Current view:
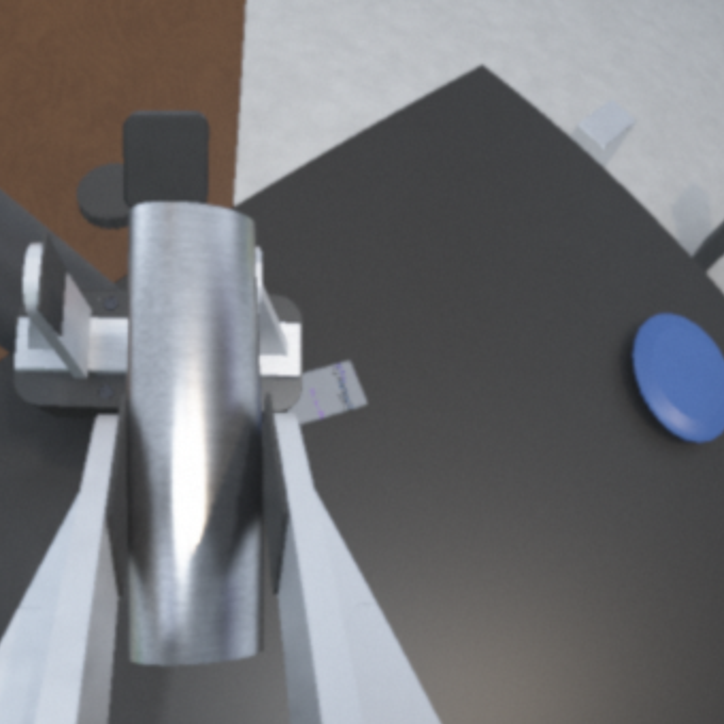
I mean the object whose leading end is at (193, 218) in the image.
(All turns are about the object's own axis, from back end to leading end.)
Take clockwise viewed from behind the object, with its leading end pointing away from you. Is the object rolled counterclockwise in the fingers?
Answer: No
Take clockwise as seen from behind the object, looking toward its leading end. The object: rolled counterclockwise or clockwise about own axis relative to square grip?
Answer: Clockwise
